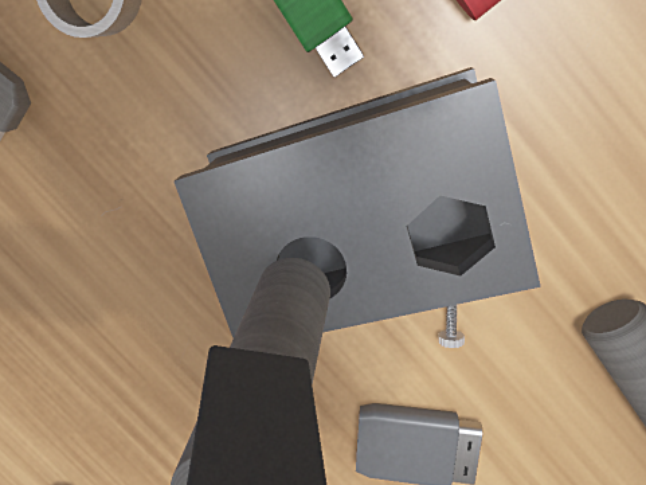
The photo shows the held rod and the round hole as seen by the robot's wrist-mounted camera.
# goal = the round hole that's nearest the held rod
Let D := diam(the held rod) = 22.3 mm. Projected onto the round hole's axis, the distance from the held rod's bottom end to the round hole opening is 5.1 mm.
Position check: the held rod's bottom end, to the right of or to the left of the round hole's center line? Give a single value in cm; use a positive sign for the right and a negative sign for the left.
-0.32

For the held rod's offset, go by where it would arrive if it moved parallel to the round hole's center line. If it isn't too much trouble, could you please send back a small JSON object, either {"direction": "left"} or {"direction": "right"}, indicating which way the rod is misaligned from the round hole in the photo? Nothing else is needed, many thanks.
{"direction": "left"}

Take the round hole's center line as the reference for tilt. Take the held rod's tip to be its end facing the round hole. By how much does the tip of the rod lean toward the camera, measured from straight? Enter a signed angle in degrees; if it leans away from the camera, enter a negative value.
4°

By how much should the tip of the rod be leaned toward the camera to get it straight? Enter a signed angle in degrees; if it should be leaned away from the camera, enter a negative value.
-4°

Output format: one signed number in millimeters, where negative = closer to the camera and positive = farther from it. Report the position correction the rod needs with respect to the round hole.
-4.8

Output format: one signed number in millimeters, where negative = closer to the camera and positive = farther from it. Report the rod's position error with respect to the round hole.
4.8

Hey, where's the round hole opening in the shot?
(310,270)

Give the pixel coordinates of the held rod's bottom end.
(295,287)

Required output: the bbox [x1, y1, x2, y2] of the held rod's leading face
[266, 261, 324, 313]

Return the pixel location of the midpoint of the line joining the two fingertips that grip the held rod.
(245,433)

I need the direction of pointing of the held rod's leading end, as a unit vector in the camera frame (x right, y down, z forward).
[0.23, -0.41, 0.88]

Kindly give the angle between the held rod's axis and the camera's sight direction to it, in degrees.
28

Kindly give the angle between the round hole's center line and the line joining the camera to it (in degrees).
23

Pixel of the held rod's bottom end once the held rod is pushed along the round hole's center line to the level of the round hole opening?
(297,281)

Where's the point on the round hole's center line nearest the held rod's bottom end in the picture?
(308,276)

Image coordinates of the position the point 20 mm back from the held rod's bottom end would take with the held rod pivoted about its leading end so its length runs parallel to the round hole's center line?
(286,315)
